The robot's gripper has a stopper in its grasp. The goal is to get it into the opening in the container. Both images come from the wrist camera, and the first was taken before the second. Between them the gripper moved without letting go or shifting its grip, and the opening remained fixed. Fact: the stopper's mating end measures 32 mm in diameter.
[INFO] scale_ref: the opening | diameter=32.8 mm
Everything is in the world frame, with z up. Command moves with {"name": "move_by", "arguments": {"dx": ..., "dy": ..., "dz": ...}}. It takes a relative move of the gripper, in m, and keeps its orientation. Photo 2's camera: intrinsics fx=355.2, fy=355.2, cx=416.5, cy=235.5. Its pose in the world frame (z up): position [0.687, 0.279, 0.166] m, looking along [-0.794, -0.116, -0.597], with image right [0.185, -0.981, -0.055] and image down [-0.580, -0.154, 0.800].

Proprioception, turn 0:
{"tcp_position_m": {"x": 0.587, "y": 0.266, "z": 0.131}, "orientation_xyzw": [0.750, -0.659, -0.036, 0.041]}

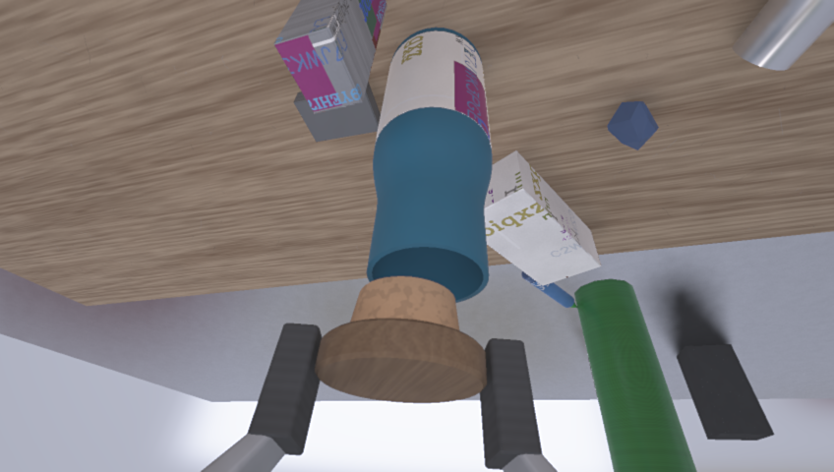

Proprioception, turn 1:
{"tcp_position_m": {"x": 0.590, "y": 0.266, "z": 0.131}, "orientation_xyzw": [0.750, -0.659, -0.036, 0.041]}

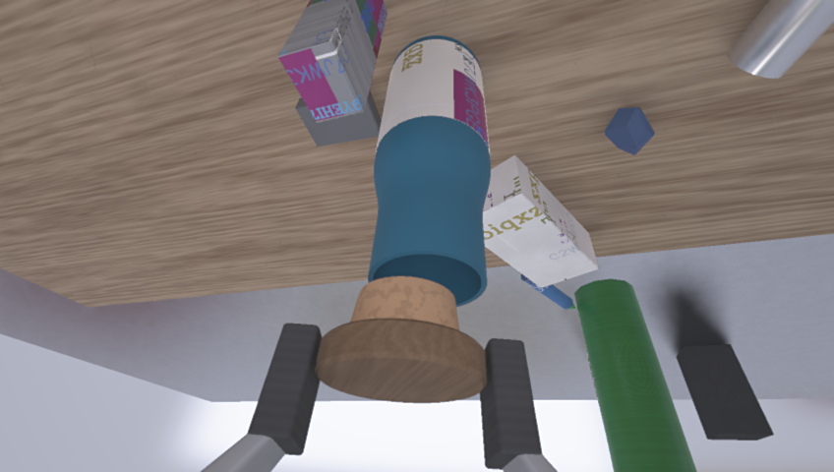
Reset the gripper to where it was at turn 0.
{"name": "move_by", "arguments": {"dx": -0.003, "dy": 0.000, "dz": 0.000}}

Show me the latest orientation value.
[0.750, -0.659, -0.036, 0.041]
